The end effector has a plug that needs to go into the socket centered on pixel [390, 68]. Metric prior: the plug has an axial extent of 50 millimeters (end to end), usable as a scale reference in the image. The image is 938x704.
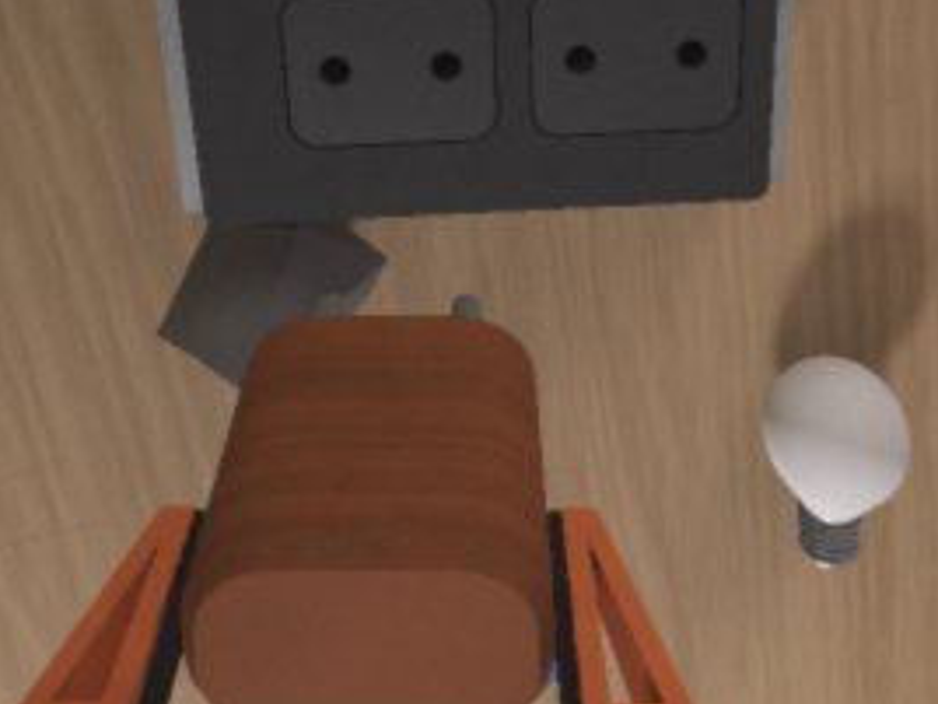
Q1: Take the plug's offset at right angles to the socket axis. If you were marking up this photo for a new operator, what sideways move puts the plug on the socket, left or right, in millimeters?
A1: Left, 4.7 mm
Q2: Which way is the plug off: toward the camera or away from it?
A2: Away from the camera, 19.4 mm.
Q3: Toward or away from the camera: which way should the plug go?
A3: Toward the camera
